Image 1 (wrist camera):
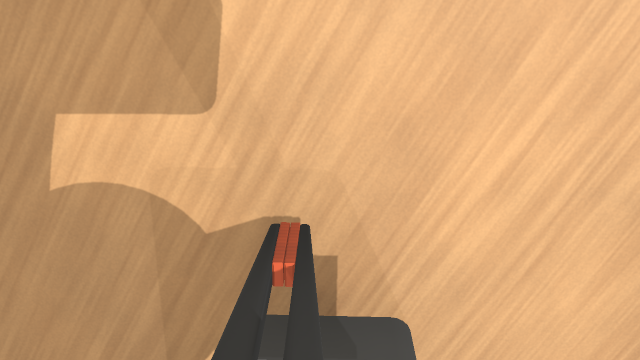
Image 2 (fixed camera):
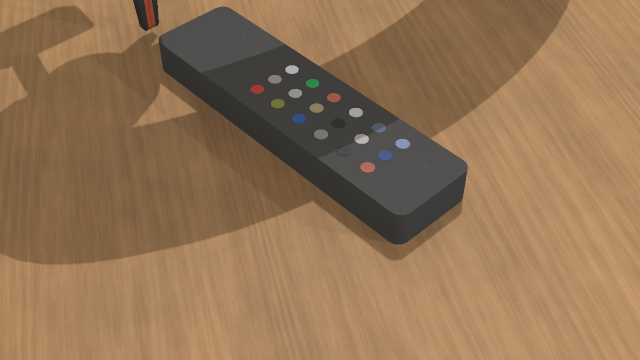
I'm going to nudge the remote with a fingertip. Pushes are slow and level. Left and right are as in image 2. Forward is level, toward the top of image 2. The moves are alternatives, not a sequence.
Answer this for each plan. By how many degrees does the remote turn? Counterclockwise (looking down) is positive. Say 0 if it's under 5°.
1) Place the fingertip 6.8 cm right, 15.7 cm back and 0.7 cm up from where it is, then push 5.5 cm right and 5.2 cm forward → 21
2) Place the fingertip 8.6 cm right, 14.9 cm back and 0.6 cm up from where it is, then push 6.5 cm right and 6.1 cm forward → 36
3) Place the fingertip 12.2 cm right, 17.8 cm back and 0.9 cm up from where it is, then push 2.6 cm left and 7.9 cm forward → 13
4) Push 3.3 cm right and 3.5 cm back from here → 0
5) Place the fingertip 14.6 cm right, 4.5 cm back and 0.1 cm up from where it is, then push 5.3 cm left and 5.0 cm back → -18
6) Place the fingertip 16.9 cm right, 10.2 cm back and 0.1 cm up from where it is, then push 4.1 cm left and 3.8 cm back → -20
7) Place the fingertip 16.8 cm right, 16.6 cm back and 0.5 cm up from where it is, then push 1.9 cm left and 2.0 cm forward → 0
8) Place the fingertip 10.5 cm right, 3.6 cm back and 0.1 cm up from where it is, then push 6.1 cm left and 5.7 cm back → 39
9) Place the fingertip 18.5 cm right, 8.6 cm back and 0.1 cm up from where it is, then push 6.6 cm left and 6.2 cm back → -26
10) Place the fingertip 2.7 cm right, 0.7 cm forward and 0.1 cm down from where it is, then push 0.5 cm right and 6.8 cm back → 15
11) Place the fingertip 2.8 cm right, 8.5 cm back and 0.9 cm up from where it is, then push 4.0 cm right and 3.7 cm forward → -19
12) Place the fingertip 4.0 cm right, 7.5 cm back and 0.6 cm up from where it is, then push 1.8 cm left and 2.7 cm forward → 0
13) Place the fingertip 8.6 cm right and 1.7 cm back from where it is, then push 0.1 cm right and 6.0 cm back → 11
